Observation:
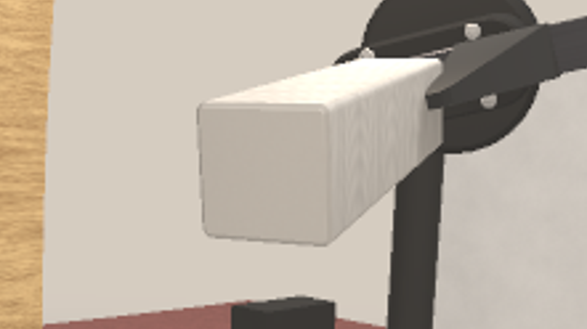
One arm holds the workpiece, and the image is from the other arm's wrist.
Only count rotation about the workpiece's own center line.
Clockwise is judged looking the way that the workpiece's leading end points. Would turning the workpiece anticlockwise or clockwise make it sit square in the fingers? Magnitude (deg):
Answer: Clockwise, 14 deg

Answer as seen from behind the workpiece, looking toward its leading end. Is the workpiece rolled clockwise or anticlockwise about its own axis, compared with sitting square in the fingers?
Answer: Anticlockwise

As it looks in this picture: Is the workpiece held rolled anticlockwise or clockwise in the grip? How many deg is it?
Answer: Clockwise, 14 deg

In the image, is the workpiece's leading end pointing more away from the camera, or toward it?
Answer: Toward

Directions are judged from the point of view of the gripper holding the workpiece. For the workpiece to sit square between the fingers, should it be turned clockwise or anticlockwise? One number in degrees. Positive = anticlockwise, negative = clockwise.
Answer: -14
